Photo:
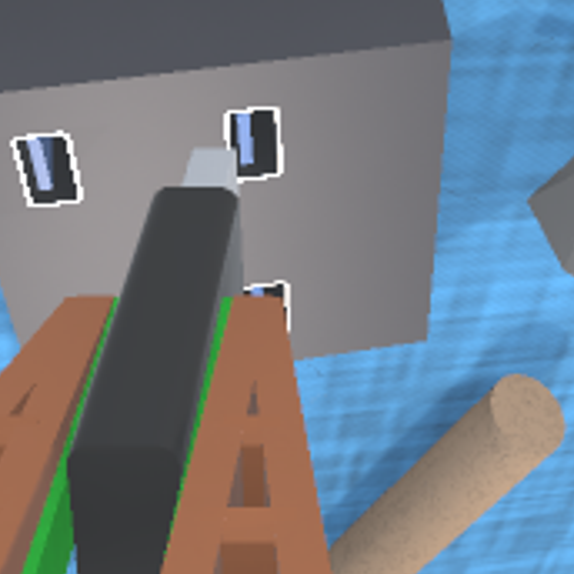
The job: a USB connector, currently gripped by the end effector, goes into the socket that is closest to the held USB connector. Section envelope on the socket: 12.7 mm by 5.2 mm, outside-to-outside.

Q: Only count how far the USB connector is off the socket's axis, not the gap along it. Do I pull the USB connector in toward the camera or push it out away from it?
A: Push it out away from the camera, 6.0 mm.
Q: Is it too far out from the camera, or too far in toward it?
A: Too far in toward the camera, 6.0 mm.
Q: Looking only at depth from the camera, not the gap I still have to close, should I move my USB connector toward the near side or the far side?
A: Toward the far side.
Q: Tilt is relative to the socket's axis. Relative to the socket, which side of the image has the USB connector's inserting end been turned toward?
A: Right
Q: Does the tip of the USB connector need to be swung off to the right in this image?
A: No.
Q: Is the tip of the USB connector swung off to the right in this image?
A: Yes.
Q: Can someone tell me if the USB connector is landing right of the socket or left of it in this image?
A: It's landing left of it.
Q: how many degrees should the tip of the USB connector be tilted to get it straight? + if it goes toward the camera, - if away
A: +26.7°
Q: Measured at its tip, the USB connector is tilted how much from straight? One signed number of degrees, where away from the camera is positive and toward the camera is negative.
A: +26.7°
